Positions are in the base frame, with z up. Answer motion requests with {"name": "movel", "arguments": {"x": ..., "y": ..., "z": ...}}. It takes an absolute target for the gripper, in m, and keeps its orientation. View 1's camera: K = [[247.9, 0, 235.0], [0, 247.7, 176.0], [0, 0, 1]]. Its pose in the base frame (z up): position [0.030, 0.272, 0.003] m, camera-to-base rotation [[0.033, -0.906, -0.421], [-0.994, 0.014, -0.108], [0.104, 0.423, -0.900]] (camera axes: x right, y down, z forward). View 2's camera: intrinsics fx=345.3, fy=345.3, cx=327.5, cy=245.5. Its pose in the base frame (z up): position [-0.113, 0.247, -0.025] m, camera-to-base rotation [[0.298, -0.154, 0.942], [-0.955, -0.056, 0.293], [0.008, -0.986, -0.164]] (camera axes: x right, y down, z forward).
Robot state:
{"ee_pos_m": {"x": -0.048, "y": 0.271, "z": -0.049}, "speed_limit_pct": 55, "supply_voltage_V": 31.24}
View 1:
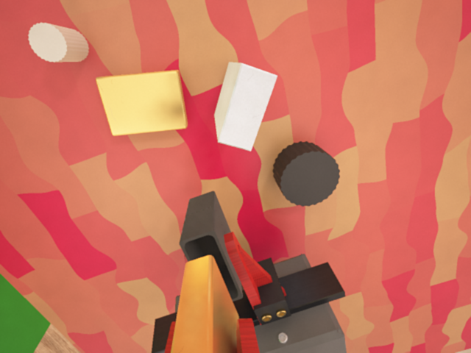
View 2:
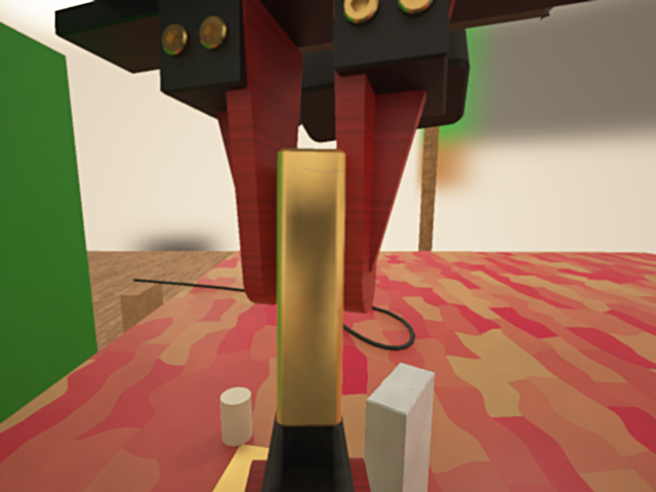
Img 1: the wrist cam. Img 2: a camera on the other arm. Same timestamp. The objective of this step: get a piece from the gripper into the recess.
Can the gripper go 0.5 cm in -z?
{"name": "movel", "arguments": {"x": -0.048, "y": 0.271, "z": -0.054}}
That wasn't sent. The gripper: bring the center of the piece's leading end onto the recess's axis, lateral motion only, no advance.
{"name": "movel", "arguments": {"x": -0.048, "y": 0.271, "z": -0.049}}
